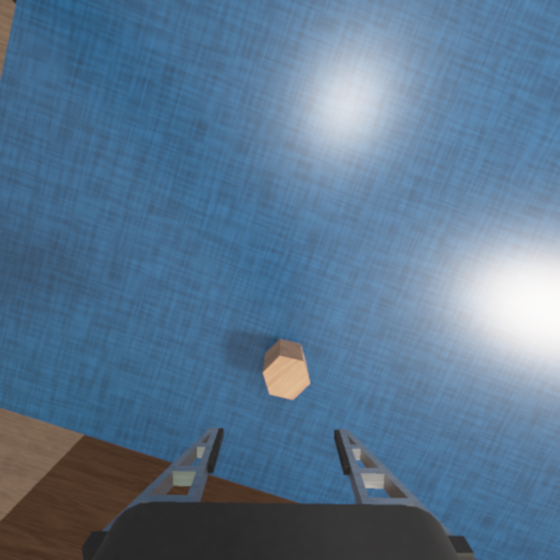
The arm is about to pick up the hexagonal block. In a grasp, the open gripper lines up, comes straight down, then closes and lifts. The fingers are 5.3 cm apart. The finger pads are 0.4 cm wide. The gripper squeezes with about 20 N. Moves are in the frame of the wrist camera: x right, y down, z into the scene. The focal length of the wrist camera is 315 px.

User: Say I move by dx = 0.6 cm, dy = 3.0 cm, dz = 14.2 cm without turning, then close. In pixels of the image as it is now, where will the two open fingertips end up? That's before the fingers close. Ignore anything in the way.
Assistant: (257, 390) and (313, 391)

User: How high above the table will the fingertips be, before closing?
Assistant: 2.7 cm

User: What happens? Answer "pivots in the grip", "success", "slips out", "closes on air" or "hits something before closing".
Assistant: slips out

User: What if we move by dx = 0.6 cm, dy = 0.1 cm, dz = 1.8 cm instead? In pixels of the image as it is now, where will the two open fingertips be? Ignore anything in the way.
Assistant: (241, 418) and (339, 419)

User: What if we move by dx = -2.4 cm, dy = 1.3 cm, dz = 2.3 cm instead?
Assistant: (188, 435) and (283, 436)

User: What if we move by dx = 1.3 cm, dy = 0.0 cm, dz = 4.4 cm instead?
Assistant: (257, 397) and (342, 398)

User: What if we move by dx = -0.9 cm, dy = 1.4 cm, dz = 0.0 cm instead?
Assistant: (204, 460) and (314, 461)

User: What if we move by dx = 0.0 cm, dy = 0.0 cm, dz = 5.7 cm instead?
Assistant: (239, 390) and (319, 391)

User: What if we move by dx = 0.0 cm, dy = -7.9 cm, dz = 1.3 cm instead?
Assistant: (228, 269) and (329, 270)

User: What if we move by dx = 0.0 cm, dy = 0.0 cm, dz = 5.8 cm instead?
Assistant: (239, 389) and (318, 390)

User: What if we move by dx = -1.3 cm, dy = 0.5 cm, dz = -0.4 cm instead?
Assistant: (194, 446) and (307, 447)
